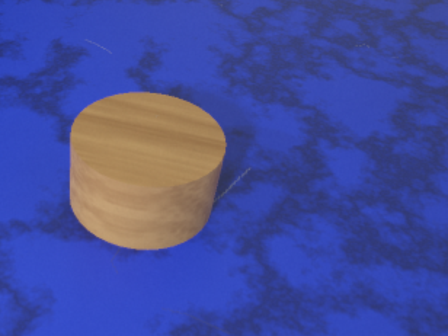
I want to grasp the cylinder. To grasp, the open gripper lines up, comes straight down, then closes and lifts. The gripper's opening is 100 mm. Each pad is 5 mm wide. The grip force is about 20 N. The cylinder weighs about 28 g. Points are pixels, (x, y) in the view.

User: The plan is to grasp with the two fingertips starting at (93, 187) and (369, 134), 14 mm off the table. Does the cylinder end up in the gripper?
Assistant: No
